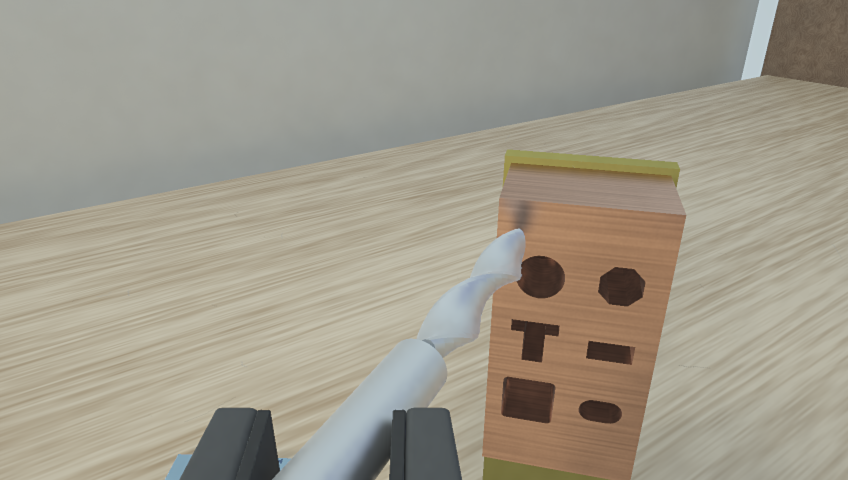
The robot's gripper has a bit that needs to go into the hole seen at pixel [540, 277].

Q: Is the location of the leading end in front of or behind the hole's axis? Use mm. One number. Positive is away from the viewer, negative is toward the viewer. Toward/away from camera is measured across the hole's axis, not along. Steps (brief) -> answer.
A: Leading end at [515, 248], hole at [540, 277]
Gap along the axis ≈ 9.9 mm
Pushed straight in, it lands at [519, 232]
Its miss has a component of 40.3 px toward the viewer
Scale that way ≈ 3.18 px/mm
Offset = 40.3 / 3.18 = 12.7 mm
=> -12.7

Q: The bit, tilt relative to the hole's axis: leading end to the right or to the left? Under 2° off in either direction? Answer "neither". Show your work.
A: Leading end at [515, 248]
50 mm back along its center line: [435, 346]
If it were straight, that would be at [489, 360]
The difference has a component of 56.8 px to the left
At about 5.17 px/mm, that's 56.8 / 5.17 = 11.0 mm
Its tail end leans asin(11.0 / 50) = 13° that way, so its leading end points to the right
=> right
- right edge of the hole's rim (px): [564, 281]
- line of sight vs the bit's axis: 30°
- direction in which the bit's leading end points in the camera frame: [0.44, -0.37, 0.82]
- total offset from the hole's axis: 14.9 mm
